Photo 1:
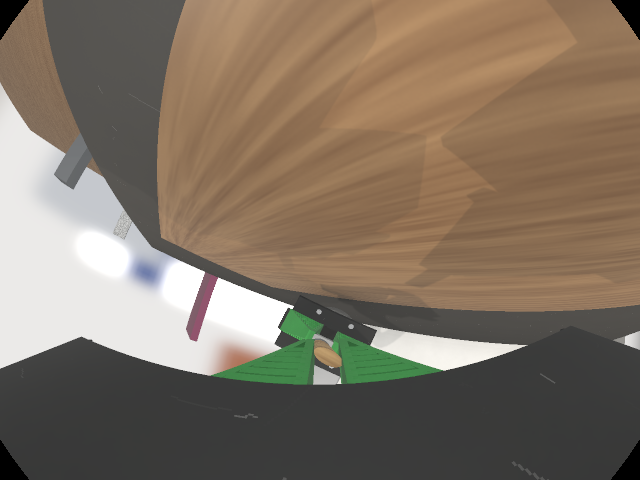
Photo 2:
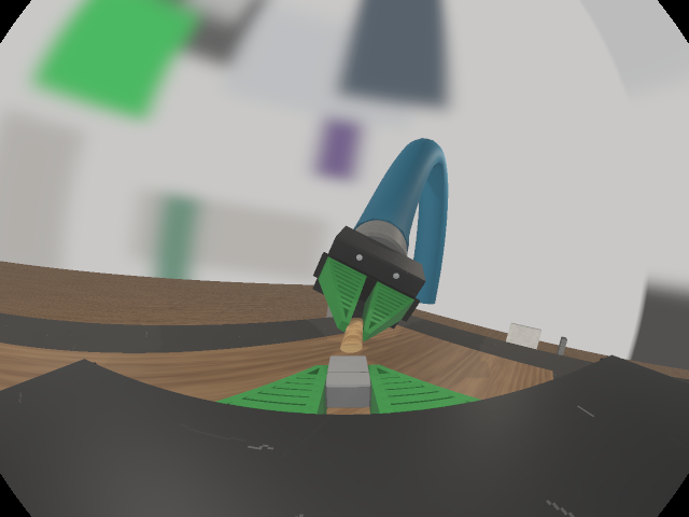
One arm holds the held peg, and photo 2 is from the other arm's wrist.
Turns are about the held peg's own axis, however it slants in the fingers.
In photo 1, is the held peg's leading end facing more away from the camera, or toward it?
Away

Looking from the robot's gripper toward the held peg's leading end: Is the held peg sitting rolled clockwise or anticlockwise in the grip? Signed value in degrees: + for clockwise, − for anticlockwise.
+32
